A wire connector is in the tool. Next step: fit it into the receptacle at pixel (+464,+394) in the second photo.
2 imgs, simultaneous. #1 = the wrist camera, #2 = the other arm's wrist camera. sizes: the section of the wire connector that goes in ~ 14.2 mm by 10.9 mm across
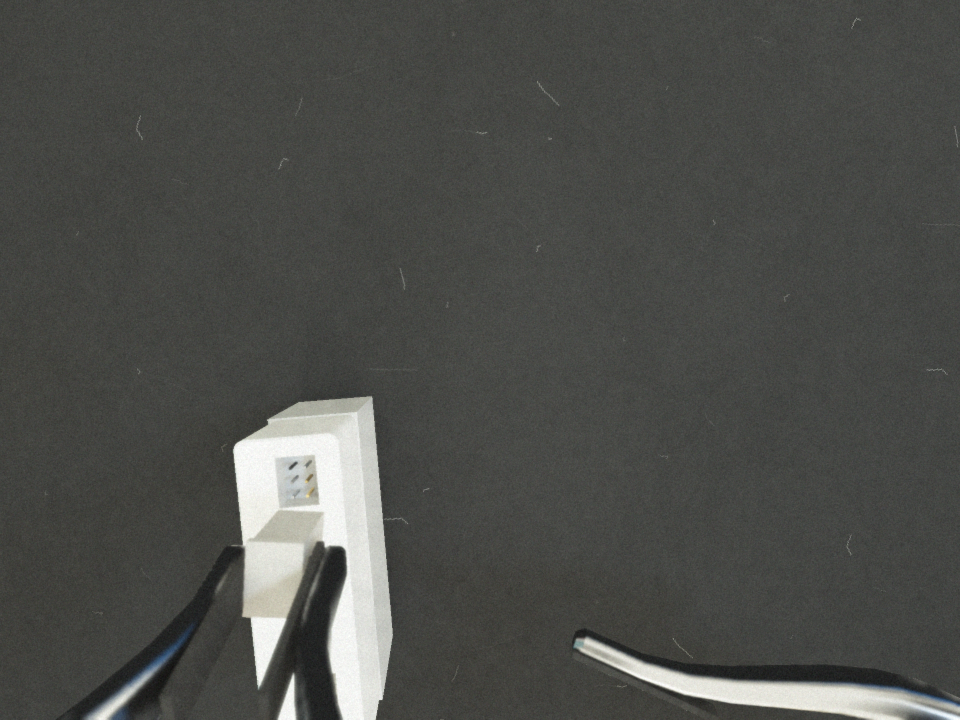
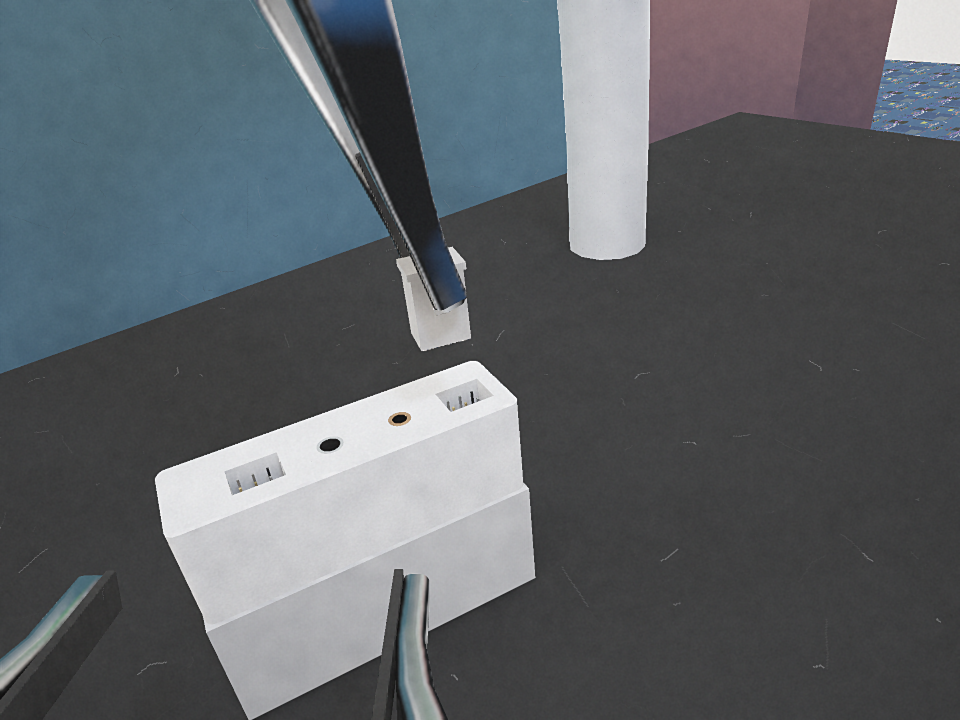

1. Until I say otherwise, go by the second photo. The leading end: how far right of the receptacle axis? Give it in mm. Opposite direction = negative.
-4.5

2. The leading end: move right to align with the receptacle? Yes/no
Yes

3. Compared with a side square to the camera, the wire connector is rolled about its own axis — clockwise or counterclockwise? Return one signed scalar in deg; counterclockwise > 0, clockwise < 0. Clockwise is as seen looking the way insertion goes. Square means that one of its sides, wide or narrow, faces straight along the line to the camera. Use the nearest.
13

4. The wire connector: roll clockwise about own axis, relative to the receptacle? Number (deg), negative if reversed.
8

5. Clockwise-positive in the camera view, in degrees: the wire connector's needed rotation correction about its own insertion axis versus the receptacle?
-8°

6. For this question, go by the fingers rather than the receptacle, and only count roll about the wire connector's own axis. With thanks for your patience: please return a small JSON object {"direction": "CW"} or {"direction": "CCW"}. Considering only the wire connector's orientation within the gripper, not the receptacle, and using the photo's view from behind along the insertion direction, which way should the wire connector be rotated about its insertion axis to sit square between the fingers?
{"direction": "CCW"}

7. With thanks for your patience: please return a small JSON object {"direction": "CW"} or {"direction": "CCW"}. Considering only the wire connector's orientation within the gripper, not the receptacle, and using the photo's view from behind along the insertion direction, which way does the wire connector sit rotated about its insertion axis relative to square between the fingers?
{"direction": "CW"}

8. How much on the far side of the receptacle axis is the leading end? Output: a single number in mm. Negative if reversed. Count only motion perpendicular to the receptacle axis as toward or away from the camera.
-8.9

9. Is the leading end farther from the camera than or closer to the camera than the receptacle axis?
Closer
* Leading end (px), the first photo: x=300, y=538
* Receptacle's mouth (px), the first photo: x=297, y=481
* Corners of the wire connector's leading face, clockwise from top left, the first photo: x=278, y=509, x=324, y=511, x=321, y=568, x=276, y=566
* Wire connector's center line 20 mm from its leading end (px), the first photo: x=277, y=574
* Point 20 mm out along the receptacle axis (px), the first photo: x=277, y=502
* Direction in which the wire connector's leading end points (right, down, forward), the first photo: [-0.06, -0.06, 1.00]
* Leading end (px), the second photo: x=440, y=336
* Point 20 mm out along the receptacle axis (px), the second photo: x=457, y=339
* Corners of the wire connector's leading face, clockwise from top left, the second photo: x=411, y=333, x=459, y=322, x=471, y=339, x=421, y=352
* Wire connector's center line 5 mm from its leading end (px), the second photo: x=438, y=320
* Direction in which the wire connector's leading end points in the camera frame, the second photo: [0.09, 0.84, 0.53]
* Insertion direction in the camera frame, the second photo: [0.09, 0.84, 0.53]
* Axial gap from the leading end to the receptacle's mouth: 26.7 mm
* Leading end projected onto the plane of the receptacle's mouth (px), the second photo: x=451, y=413
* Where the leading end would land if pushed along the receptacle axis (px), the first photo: x=322, y=504
